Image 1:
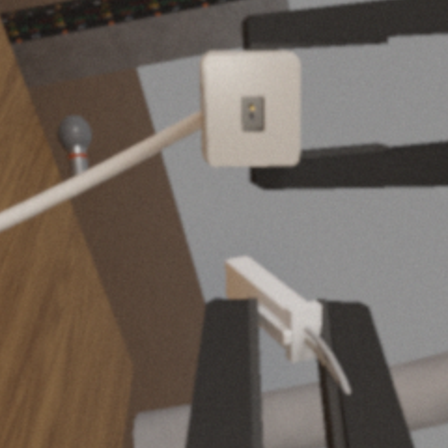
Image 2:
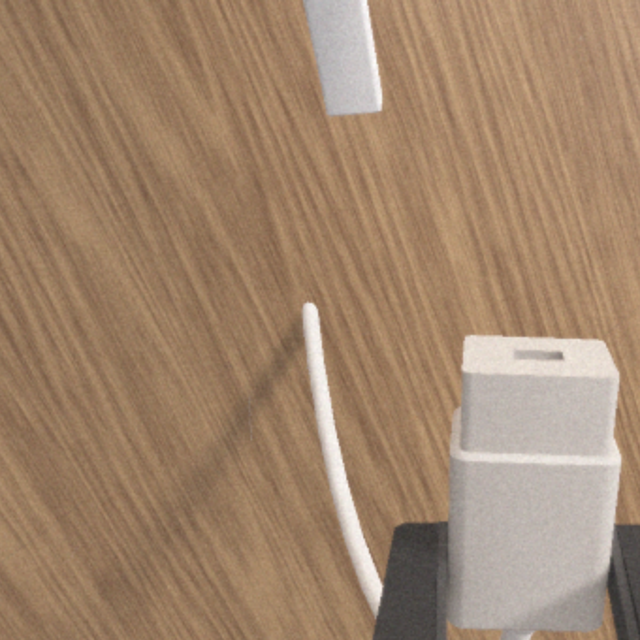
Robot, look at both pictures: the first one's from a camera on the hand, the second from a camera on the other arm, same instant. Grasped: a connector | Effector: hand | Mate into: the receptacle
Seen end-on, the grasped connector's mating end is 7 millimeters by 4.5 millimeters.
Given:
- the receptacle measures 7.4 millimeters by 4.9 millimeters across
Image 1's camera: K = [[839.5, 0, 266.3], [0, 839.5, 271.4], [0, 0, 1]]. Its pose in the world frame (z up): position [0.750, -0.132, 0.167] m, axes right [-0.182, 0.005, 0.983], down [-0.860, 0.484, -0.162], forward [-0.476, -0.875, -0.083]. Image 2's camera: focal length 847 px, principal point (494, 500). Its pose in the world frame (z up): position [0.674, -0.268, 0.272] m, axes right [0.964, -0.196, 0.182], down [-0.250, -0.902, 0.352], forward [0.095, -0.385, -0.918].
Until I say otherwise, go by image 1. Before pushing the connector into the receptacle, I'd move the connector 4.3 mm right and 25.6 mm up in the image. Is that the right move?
No. Tilt the connector's tail end 22 degrees left and 6 degrees up in the image, pivoting on its tip. Then make that move, and slide it straight in.
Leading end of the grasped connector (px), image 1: (236, 275)
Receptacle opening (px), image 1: (253, 114)
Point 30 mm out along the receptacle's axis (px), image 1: (260, 128)
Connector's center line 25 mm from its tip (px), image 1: (303, 331)
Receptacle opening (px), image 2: (537, 355)
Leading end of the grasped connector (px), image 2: (355, 107)
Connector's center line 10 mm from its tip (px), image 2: (340, 25)
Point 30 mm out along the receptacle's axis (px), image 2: (552, 125)
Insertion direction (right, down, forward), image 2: [-0.04, 0.90, 0.44]
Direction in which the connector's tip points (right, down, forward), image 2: [0.06, 0.66, 0.75]
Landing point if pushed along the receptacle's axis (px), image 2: (362, 340)
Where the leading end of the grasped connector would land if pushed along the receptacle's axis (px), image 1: (233, 236)

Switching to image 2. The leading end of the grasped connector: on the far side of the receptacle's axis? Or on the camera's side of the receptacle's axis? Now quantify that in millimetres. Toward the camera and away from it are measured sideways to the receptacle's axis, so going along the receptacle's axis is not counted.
Far side, 5.4 mm

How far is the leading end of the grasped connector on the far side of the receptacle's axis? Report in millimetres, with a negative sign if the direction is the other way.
5.4

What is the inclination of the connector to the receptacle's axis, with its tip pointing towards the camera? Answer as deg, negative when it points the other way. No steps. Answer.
-22
